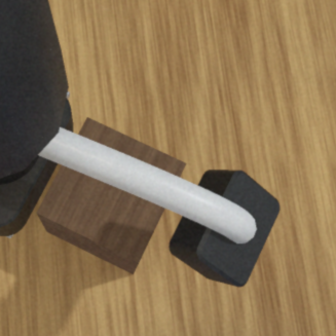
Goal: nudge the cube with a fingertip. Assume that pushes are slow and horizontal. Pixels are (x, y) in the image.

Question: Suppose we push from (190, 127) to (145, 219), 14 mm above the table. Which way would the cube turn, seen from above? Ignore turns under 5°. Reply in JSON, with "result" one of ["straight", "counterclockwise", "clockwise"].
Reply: {"result": "clockwise"}
